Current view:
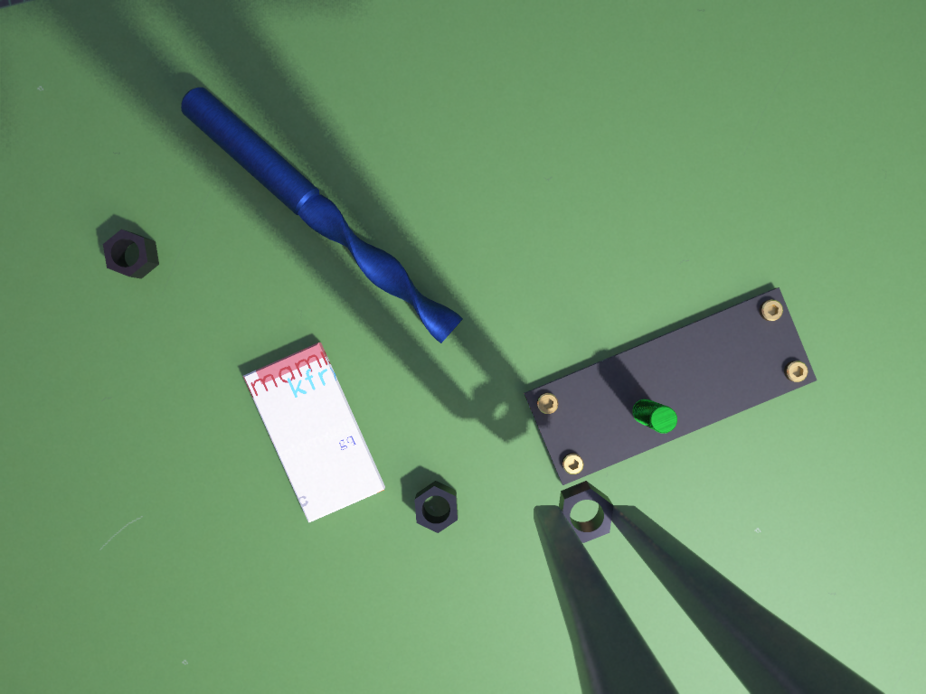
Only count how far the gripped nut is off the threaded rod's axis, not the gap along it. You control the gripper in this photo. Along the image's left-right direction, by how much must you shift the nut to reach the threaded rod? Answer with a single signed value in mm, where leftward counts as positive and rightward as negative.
-24.4 mm

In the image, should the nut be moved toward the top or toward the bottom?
Top
